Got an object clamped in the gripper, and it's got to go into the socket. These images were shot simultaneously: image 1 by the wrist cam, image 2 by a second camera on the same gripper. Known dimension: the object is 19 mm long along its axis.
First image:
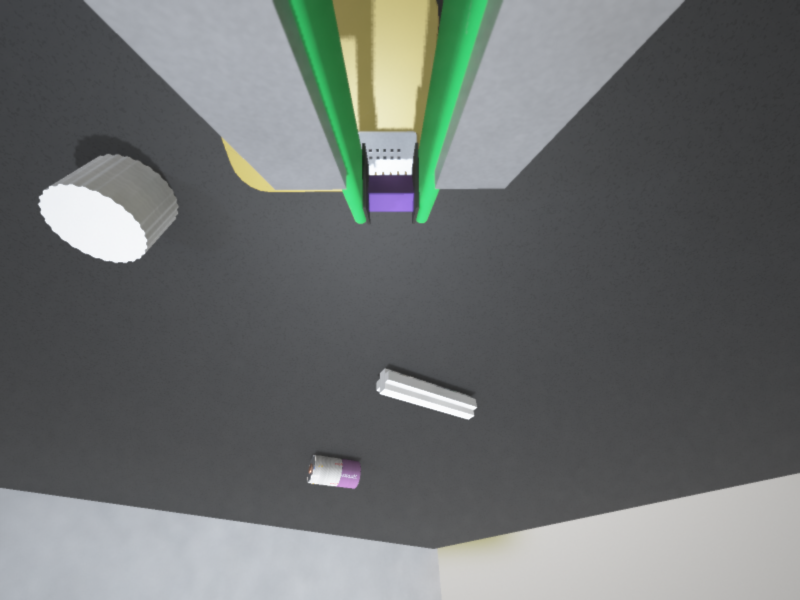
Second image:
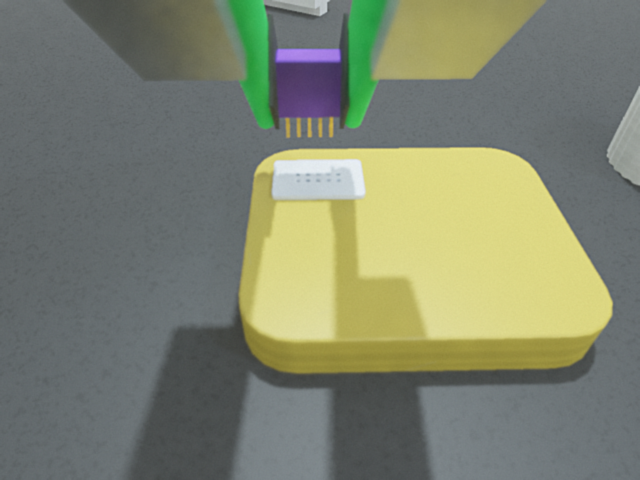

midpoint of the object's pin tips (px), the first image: (390, 176)
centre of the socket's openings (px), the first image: (384, 154)
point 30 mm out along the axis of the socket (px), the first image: (384, 193)
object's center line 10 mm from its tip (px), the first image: (390, 189)
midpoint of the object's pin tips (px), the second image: (309, 133)
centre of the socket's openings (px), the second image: (318, 177)
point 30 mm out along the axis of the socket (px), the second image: (318, 58)
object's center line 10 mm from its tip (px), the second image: (309, 94)
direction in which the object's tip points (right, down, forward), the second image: [0.00, 0.72, 0.69]
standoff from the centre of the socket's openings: 10.5 mm
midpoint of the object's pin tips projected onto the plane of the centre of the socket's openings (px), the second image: (310, 169)
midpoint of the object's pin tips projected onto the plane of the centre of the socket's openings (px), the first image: (390, 163)
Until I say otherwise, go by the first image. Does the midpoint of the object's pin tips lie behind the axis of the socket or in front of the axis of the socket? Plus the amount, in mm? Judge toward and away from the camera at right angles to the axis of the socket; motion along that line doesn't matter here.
3.3 mm behind
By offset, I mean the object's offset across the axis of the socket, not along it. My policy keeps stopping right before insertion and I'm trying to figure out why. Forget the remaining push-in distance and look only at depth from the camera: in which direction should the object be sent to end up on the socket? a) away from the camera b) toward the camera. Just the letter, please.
b
